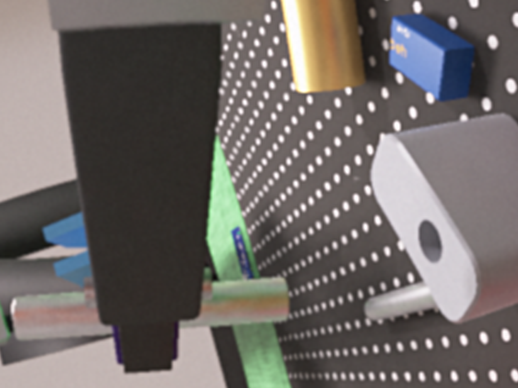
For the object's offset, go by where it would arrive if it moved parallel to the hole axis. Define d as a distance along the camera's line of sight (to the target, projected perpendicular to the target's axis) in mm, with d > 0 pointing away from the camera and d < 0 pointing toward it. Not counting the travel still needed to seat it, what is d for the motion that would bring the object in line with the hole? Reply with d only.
-9
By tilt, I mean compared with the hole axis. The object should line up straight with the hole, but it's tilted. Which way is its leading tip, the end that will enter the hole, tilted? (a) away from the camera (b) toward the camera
b
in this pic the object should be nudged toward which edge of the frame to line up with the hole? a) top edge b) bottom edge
a
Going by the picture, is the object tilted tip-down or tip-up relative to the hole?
tip-down
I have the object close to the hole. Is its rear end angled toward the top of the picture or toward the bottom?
Top
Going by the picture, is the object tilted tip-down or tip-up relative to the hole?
tip-down
